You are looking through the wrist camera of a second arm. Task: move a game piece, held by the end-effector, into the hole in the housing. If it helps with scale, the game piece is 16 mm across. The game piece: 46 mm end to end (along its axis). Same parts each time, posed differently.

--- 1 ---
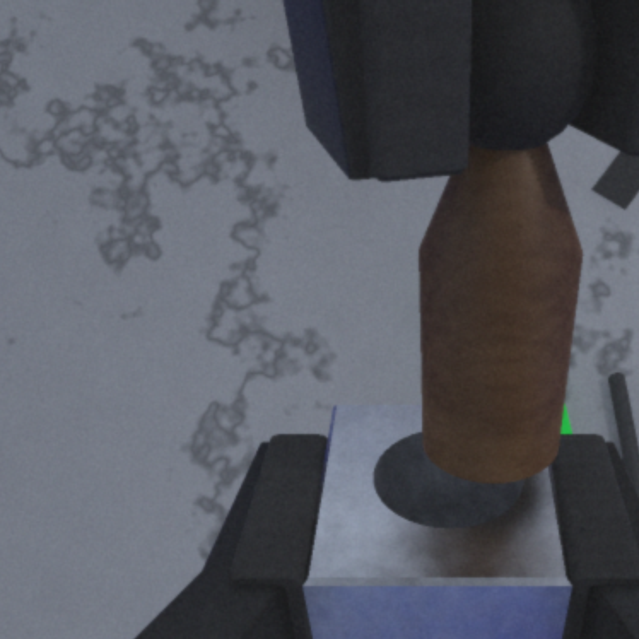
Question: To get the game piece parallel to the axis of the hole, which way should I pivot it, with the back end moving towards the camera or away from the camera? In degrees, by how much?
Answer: Towards, 4 degrees
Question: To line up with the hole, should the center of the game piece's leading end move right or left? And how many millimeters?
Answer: Left, 4.8 mm
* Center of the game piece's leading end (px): [490, 444]

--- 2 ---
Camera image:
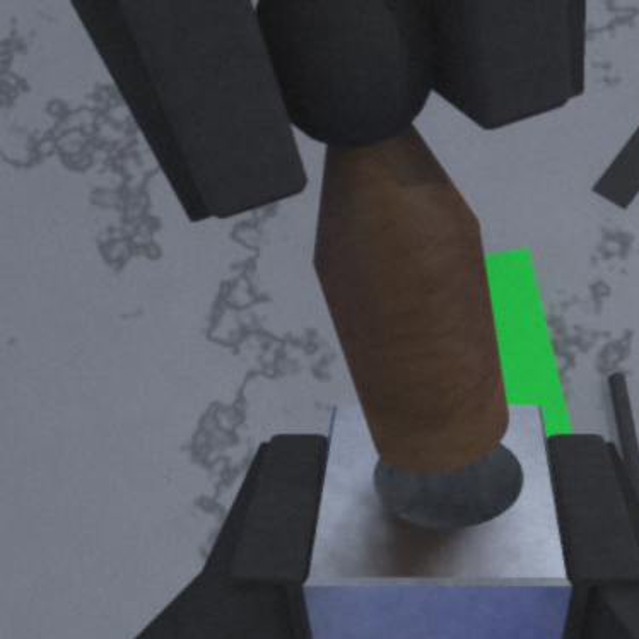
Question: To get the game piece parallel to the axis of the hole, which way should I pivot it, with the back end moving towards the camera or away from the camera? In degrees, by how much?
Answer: Away, 2 degrees
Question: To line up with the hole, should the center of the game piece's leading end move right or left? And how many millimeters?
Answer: Right, 0.9 mm
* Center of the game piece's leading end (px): [441, 429]

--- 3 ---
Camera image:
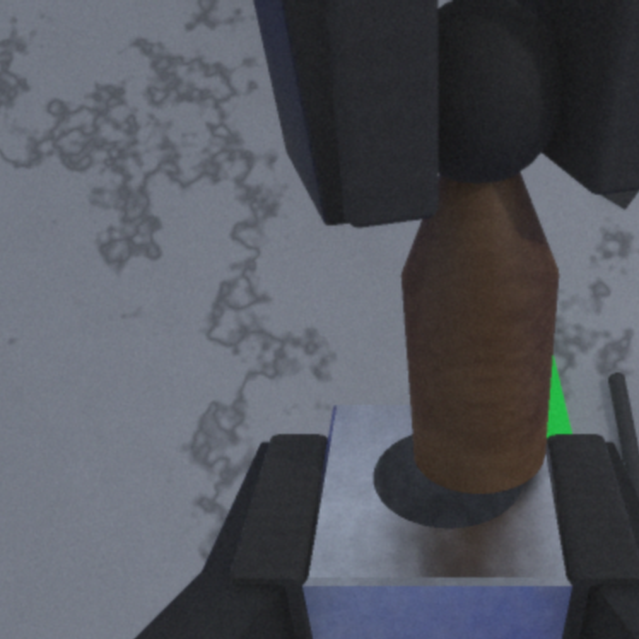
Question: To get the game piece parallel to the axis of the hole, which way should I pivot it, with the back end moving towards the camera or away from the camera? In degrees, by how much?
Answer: Towards, 2 degrees
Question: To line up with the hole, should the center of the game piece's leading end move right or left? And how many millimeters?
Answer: Left, 3.7 mm
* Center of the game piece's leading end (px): [479, 454]

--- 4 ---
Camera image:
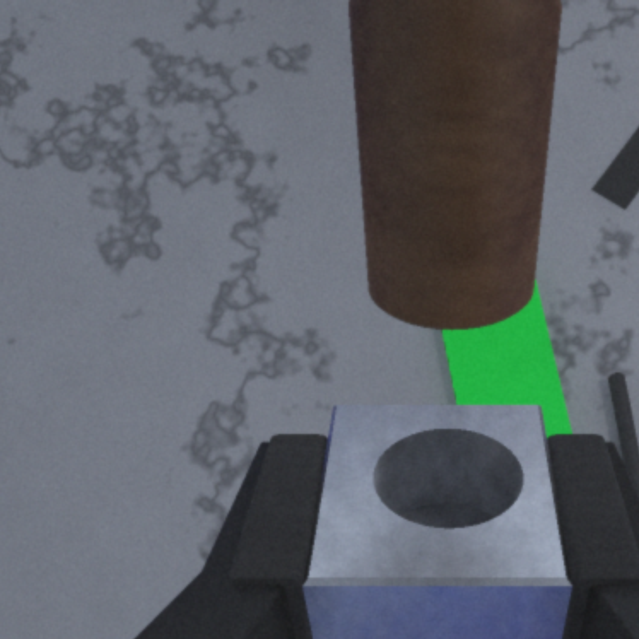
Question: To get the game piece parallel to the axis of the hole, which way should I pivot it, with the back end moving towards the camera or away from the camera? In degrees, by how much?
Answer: 0 degrees
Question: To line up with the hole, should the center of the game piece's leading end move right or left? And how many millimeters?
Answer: 0.0 mm
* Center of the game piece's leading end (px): [450, 290]

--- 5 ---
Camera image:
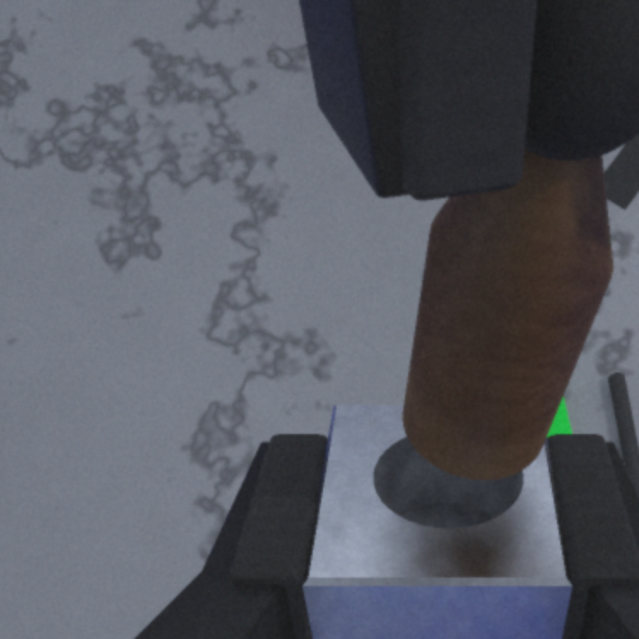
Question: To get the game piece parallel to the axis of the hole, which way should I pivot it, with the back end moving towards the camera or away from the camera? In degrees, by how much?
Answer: Away, 11 degrees
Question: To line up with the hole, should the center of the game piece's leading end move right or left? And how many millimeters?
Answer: Left, 2.7 mm
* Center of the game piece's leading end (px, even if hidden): [473, 425]
